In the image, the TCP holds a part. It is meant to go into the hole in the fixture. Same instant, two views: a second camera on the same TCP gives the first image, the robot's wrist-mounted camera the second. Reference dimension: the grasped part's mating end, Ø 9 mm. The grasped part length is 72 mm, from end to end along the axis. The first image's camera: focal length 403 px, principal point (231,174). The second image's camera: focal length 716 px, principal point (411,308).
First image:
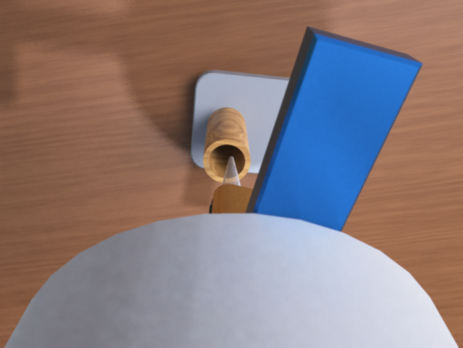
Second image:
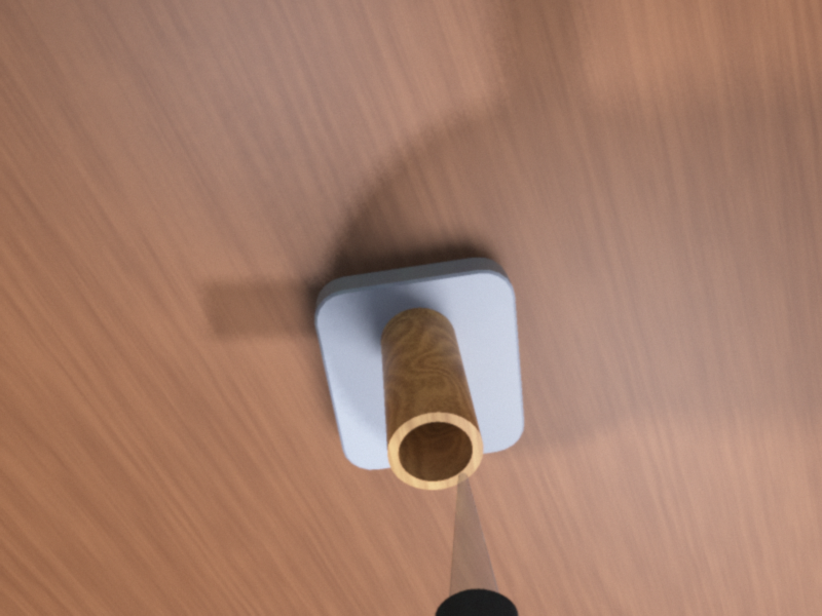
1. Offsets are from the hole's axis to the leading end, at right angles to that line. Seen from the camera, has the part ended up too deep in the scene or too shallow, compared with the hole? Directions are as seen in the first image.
Too shallow
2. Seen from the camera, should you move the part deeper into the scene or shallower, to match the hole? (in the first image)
Deeper
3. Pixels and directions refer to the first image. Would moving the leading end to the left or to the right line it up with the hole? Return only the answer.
left
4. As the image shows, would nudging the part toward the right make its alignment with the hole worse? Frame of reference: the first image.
Yes
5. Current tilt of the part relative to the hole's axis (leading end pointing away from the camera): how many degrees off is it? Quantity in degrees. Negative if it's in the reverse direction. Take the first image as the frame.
-4
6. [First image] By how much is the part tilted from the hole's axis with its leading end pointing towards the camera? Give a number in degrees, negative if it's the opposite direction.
4
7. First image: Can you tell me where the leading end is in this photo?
(231,158)
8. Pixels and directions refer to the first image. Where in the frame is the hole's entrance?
(226,161)
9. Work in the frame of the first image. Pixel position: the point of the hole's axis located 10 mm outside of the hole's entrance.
(226,171)
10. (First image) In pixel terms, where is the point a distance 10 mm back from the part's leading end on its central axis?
(231,170)
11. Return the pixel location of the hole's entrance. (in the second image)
(435,452)
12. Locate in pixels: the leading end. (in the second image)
(462,476)
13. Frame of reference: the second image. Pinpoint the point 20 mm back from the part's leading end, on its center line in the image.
(470,552)
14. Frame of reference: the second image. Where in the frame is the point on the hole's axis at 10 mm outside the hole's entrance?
(440,484)
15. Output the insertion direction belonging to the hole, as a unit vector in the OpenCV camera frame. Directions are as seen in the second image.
[-0.07, -0.45, 0.89]
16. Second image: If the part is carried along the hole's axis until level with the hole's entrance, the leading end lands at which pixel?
(458,453)
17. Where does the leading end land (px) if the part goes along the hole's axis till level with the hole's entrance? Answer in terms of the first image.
(231,151)
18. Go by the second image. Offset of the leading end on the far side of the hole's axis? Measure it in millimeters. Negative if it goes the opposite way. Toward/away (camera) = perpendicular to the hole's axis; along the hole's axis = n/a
1.4
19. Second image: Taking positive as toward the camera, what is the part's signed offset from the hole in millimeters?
-1.4 mm
